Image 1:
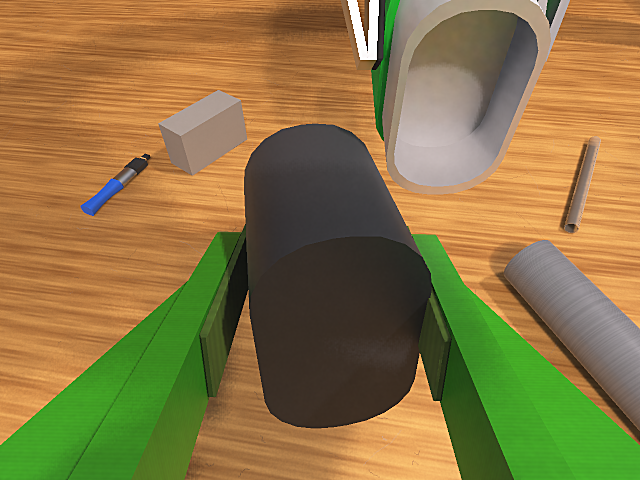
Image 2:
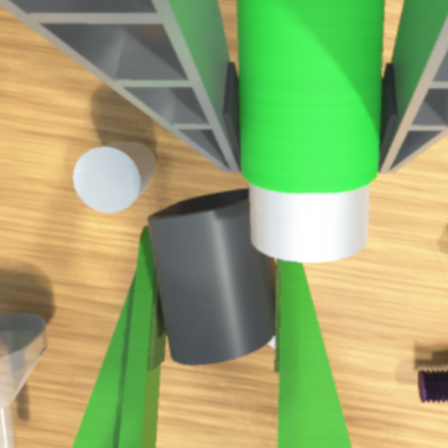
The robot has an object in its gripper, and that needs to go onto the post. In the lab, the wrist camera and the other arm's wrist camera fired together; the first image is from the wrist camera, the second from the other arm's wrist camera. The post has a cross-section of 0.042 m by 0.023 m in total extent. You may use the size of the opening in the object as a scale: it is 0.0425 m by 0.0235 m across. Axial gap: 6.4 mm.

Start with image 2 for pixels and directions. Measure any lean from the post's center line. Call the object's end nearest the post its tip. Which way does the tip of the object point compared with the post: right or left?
Left
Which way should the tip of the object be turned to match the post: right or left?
Right
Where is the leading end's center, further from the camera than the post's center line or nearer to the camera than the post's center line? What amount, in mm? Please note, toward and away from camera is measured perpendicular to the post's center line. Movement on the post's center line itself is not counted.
Further, 26.3 mm
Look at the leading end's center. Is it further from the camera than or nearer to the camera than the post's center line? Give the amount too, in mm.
Further, 26.3 mm
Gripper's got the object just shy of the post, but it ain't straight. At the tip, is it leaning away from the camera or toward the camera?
Away
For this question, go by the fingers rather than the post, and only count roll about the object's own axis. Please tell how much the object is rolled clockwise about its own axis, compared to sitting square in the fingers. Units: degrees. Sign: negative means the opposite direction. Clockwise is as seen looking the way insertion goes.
-1
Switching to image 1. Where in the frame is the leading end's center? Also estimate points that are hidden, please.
[311, 222]
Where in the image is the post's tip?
[457, 114]
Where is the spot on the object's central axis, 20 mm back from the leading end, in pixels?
[327, 288]
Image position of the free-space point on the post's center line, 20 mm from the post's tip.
[479, 197]
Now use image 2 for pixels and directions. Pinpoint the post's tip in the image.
[309, 214]
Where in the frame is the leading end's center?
[210, 200]
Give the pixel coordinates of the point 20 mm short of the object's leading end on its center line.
[223, 274]
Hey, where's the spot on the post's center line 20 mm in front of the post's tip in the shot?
[308, 295]
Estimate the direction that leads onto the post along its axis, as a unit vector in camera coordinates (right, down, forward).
[0.00, -0.97, -0.25]
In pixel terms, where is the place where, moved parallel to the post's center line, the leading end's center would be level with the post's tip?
[209, 177]
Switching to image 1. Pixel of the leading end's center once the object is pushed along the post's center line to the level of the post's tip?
[312, 200]
